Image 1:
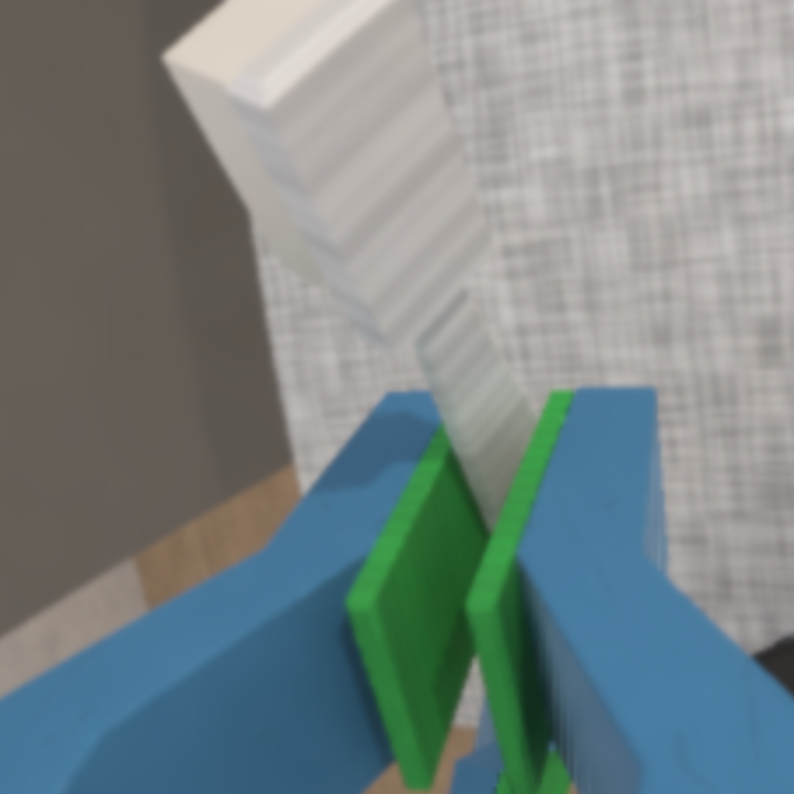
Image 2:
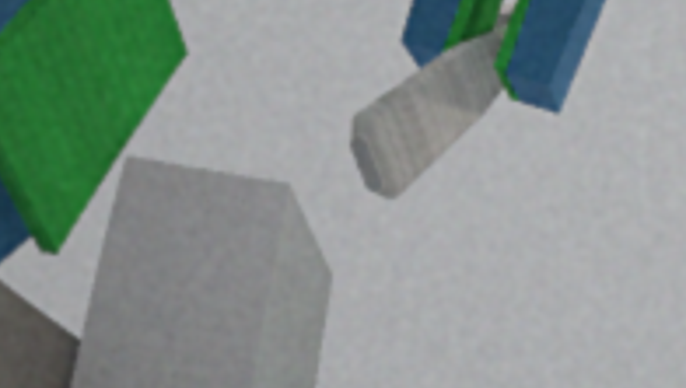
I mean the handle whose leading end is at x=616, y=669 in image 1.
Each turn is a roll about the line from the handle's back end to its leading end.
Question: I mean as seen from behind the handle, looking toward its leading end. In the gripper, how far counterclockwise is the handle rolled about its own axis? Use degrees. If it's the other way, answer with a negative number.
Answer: -32
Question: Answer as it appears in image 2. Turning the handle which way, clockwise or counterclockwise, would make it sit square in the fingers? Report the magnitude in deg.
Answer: Clockwise, 32°
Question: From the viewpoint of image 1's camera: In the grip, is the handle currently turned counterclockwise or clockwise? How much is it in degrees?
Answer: Clockwise, 32°
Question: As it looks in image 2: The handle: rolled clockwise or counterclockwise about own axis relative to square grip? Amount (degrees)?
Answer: Counterclockwise, 32°
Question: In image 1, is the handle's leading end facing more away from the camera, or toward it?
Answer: Away
